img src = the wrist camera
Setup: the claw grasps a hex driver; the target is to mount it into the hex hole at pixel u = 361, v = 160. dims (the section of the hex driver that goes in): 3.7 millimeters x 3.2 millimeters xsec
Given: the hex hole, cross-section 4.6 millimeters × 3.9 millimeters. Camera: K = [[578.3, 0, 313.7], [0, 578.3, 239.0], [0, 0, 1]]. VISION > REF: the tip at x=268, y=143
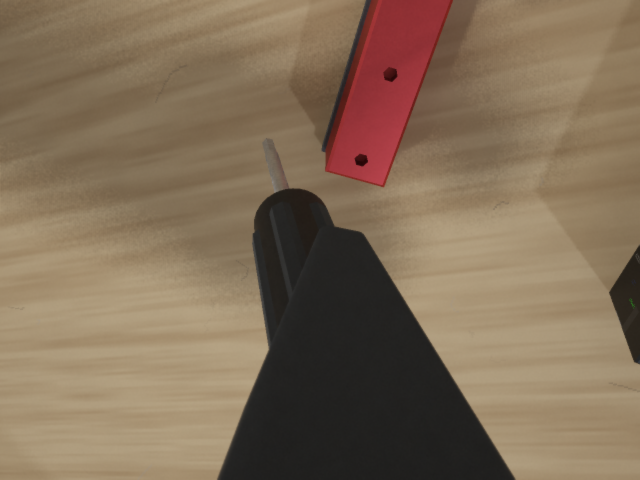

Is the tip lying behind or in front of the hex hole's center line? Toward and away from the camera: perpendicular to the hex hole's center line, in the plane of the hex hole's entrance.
In front
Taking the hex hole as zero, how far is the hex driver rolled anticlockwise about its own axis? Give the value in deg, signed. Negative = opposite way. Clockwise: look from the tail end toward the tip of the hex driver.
3
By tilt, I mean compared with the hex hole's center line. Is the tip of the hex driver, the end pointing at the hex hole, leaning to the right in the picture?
No
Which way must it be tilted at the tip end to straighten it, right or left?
right
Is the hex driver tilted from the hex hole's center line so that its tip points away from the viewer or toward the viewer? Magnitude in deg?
0°
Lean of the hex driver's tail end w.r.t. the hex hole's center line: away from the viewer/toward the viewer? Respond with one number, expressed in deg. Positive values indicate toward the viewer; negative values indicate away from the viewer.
0
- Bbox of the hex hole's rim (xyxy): [354, 153, 367, 166]
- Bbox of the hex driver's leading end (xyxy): [262, 138, 274, 149]
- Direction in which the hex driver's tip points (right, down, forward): [-0.17, -0.48, 0.86]
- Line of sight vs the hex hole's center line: 21°
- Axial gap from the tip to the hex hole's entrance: 14.0 mm
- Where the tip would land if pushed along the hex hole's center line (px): x=272, y=128
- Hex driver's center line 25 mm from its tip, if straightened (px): x=258, y=176
